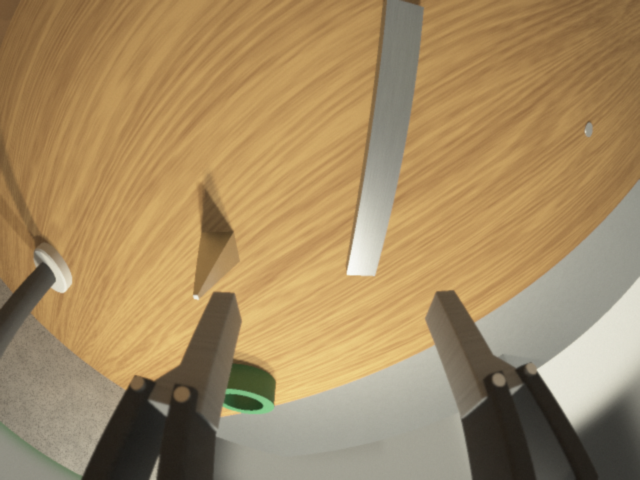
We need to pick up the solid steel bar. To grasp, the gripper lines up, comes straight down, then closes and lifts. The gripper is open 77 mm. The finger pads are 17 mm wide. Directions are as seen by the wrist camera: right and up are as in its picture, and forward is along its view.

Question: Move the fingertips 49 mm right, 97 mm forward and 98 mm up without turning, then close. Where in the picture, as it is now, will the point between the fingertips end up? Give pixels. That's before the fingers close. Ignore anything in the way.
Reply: [389, 151]

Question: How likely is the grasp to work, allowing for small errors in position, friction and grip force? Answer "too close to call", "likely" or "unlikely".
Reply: unlikely

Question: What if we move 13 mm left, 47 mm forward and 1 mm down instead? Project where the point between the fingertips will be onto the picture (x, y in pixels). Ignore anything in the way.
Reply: [309, 289]

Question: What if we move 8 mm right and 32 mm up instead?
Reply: [358, 227]

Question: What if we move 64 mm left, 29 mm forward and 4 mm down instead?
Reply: [211, 298]

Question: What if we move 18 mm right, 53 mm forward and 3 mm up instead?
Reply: [362, 280]

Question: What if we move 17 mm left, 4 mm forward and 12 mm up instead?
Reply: [294, 278]

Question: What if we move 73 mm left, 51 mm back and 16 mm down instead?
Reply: [92, 386]

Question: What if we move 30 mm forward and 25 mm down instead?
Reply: [333, 341]

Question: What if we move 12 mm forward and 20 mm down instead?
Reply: [335, 344]
